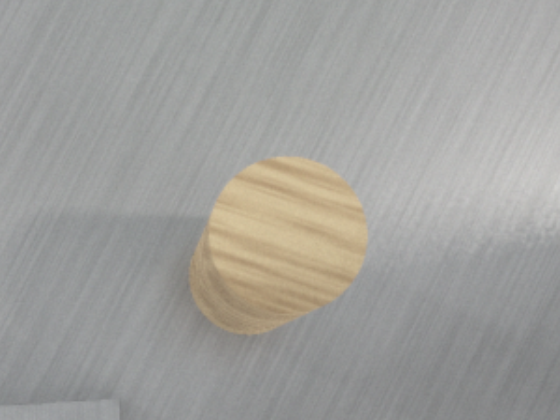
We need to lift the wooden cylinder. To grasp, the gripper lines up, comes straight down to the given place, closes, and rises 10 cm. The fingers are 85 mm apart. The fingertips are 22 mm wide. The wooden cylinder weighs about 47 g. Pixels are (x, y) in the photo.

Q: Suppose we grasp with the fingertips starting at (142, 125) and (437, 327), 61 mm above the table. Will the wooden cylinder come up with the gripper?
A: Yes.
